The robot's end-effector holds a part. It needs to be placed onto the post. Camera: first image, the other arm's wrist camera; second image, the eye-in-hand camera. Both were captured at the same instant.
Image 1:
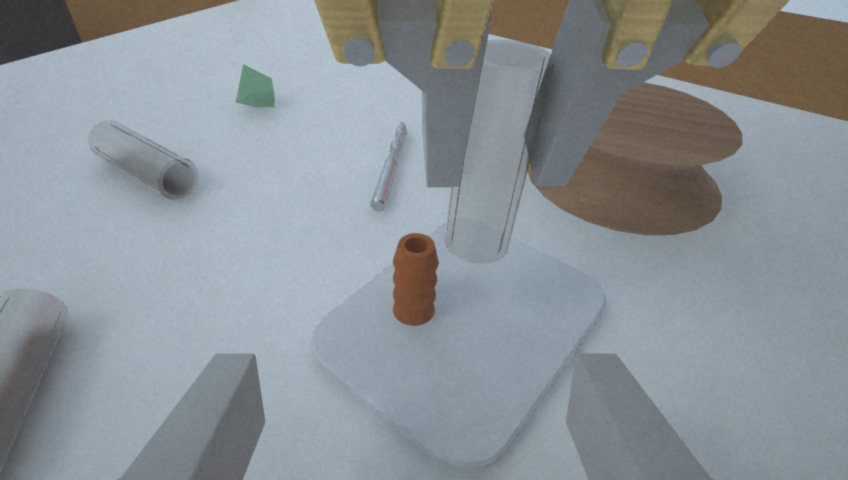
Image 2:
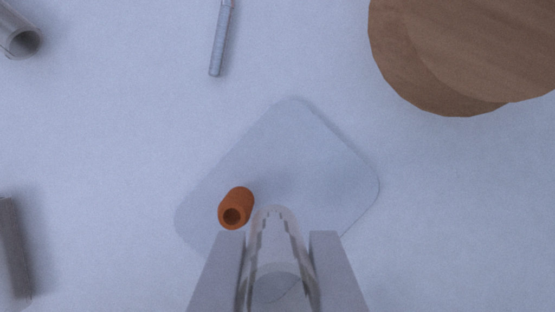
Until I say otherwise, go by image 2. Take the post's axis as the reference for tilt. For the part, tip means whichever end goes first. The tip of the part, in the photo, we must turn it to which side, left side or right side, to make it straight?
right
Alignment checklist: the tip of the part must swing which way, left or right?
right
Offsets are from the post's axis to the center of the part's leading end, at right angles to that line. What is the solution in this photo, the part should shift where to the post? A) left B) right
A
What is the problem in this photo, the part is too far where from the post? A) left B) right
B
